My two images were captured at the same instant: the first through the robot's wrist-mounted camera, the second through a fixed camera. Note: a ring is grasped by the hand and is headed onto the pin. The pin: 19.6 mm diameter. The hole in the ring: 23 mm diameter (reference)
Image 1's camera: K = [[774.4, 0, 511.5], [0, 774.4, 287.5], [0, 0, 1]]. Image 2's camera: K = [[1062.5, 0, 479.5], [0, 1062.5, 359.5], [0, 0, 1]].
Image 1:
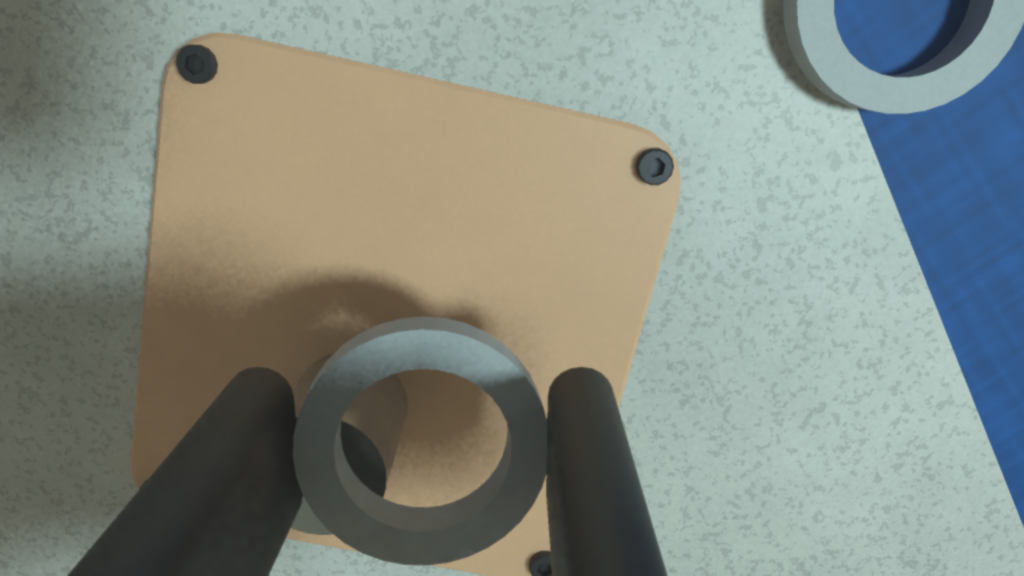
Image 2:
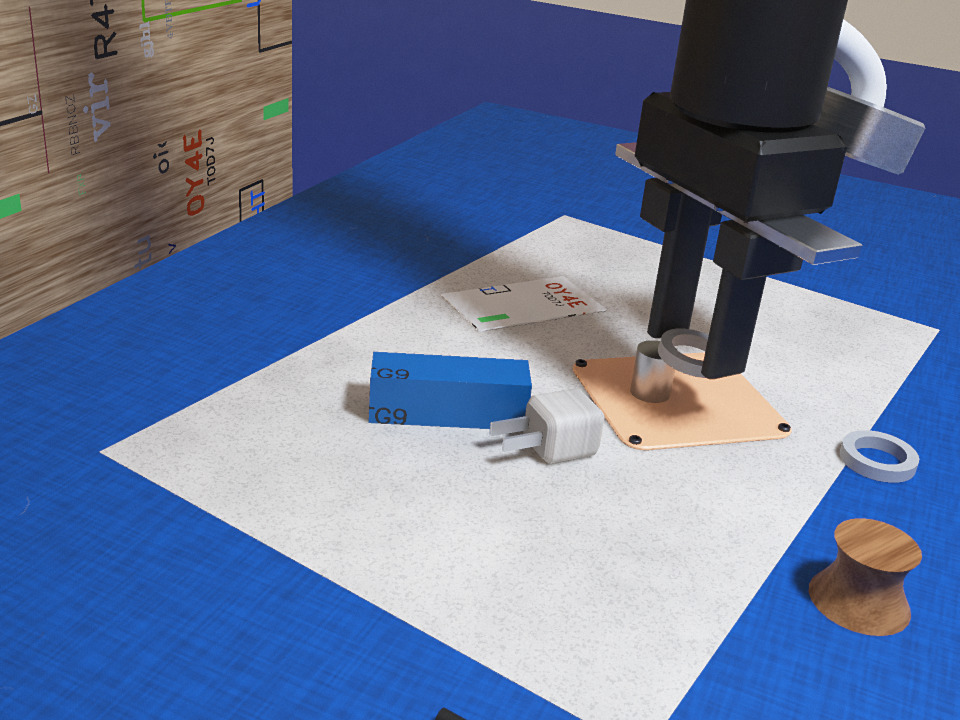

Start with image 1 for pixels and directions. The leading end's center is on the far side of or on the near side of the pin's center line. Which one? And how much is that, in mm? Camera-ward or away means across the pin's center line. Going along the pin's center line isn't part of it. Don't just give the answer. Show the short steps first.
Image 1: leading end at [424, 432], pin at [318, 476]
Image 2: leading end at [692, 358], pin at [657, 349]
Let g be the gap along the axis, d the offset away from image 1's camera, and s the offset to the right in image 1
s ≈ 12.0 mm
In image 1 it looks -10.6 mm out along the axis: 0.55 g + 0.83 d - 0.08 s = -10.6
In image 2 it looks -1.2 mm out along the axis: 0.89 g - 0.16 d - 0.42 s = -1.2
Solving: g = 2.0 mm, d = -12.9 mm
Answer: Near side, 12.9 mm

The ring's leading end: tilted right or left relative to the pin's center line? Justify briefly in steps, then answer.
Leading end at [424, 432]
10 mm back along its center line: [423, 465]
If it were straight, that would be at [416, 470]
The difference has a component of 5.2 px right
At about 7.95 px/mm, that's 5.2 / 7.95 = 0.7 mm
Its rear end leans asin(0.7 / 10) = 4° that way, so its leading end points left
Answer: Left

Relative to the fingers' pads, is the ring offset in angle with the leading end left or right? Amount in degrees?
Left, 5°

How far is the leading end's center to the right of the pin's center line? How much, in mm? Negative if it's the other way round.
+12.0

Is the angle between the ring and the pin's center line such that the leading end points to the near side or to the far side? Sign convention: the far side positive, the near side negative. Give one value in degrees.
+5
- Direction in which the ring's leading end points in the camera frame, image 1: [-0.09, -0.24, 0.97]
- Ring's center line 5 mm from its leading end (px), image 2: [695, 349]
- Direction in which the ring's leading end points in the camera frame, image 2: [-0.18, 0.84, 0.52]
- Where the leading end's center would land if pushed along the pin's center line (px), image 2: [691, 362]
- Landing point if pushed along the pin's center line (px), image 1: [426, 425]

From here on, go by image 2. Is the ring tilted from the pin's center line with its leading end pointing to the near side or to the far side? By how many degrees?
Far side, 2°

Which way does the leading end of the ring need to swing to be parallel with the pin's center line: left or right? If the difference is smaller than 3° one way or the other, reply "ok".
Right

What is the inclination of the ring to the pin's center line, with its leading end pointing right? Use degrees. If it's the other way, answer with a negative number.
-6

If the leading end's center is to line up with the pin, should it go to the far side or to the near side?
Far side

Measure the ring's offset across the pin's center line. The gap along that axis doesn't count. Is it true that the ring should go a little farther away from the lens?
Yes
